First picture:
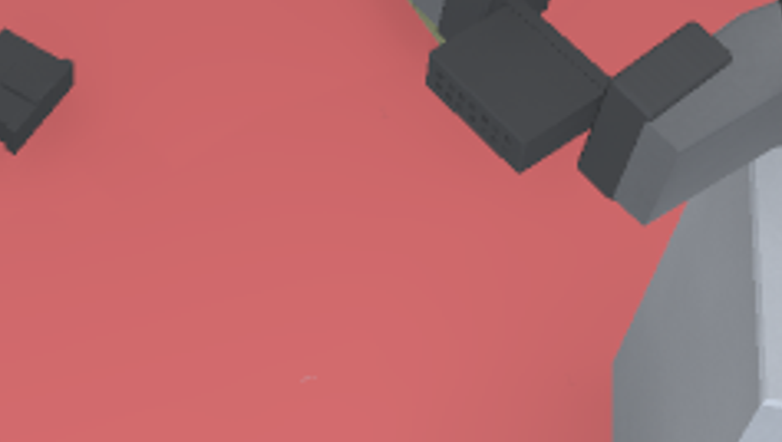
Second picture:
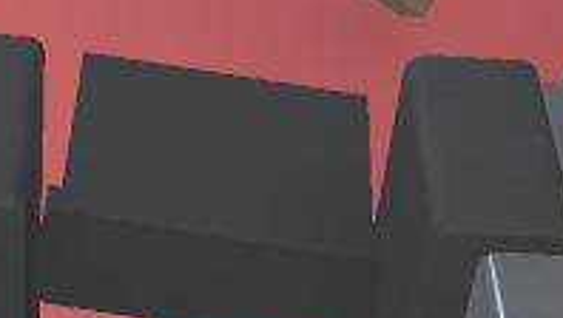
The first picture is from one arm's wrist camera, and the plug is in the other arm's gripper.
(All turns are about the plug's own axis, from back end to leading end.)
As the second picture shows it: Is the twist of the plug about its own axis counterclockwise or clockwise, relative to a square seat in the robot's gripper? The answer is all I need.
clockwise
